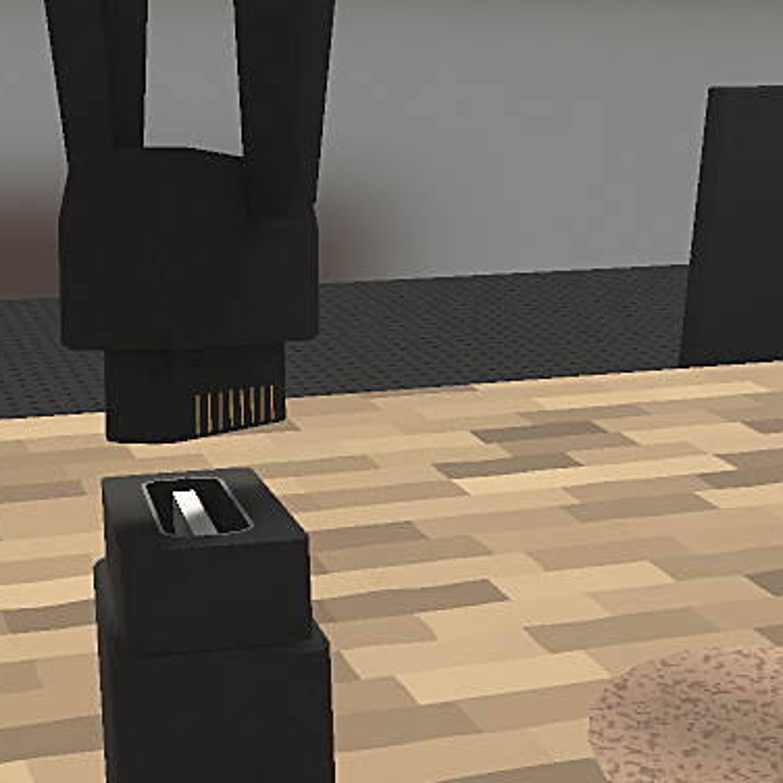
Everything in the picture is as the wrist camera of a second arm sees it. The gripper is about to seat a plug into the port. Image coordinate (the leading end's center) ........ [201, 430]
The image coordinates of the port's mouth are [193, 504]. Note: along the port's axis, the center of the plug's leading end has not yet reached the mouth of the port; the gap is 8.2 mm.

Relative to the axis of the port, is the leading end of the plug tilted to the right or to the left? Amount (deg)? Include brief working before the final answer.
Leading end at [201, 430]
20 mm back along its center line: [197, 224]
If it were straight, that would be at [191, 224]
The difference has a component of 6.6 px to the right
At about 10.36 px/mm, that's 6.6 / 10.36 = 0.6 mm
Its back end leans asin(0.6 / 20) = 2° that way, so its leading end points to the left
So: left, 2°
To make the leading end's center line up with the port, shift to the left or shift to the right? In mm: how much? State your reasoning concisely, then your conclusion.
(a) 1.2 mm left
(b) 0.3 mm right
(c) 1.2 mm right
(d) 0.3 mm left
Leading end at [201, 430], port at [193, 504]
Gap along the axis ≈ 8.2 mm
Pushed straight in, it lands at [206, 512]
Its miss has a component of 11.9 px to the right
Scale that way ≈ 10.01 px/mm
Offset = 11.9 / 10.01 = 1.2 mm
So: a
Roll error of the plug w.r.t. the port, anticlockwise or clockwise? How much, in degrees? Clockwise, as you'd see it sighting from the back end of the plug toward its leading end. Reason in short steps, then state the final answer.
Across its leading end, its midline runs from [167, 429] to [236, 431]
Matched to the port, that would run from [163, 431] to [240, 429]
So it's rolled about 34° clockwise
So: clockwise, 34°
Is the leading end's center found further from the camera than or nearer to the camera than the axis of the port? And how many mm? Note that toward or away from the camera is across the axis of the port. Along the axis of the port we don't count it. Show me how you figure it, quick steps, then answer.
Leading end at [201, 430], port at [193, 504]
Gap along the axis ≈ 8.2 mm
Pushed straight in, it lands at [206, 512]
Its miss has a component of 8.4 px nearer to the camera
Scale that way ≈ 2.12 px/mm
Offset = 8.4 / 2.12 = 4.0 mm
So: nearer, 4.0 mm
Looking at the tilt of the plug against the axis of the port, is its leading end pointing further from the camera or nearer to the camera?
nearer
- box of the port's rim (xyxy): [143, 476, 253, 538]
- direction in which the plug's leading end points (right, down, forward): [0.02, 1.00, 0.06]
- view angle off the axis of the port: 78°
